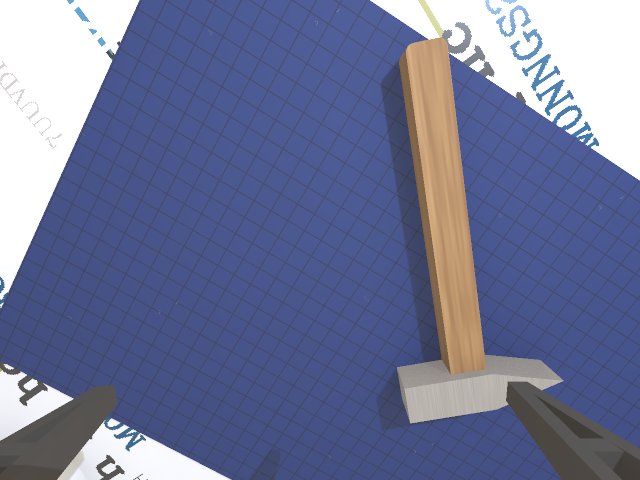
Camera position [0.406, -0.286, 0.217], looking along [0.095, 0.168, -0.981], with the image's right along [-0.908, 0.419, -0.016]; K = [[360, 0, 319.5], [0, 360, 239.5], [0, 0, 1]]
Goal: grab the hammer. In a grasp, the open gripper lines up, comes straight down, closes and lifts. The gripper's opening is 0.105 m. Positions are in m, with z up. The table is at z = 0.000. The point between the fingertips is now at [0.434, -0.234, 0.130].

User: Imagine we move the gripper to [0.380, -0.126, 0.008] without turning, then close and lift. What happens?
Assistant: It slips out as the fingers close.
